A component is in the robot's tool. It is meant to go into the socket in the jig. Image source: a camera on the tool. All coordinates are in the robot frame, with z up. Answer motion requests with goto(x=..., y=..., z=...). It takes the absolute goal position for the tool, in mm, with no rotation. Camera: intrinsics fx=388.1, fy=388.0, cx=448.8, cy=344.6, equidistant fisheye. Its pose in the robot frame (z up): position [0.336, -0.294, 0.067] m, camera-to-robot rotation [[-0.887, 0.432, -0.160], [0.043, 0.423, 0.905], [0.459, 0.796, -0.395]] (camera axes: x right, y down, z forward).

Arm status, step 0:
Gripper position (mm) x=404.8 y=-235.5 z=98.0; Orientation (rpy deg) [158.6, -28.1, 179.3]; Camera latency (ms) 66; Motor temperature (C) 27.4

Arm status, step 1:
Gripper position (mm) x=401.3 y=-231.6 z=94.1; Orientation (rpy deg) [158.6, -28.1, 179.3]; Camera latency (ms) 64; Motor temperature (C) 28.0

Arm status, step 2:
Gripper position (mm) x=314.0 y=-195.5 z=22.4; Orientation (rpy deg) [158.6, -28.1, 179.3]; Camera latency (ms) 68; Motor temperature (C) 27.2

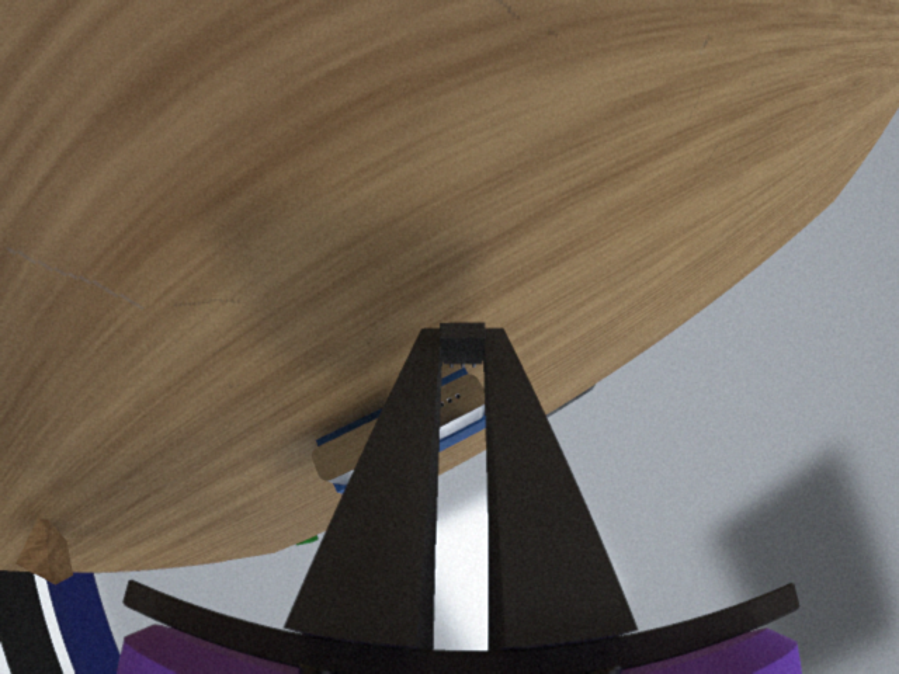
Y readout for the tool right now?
-195.5
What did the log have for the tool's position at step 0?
x=404.8 y=-235.5 z=98.0
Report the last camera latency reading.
68 ms
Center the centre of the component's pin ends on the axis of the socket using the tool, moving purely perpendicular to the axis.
goto(x=319.7, y=-195.5, z=21.8)
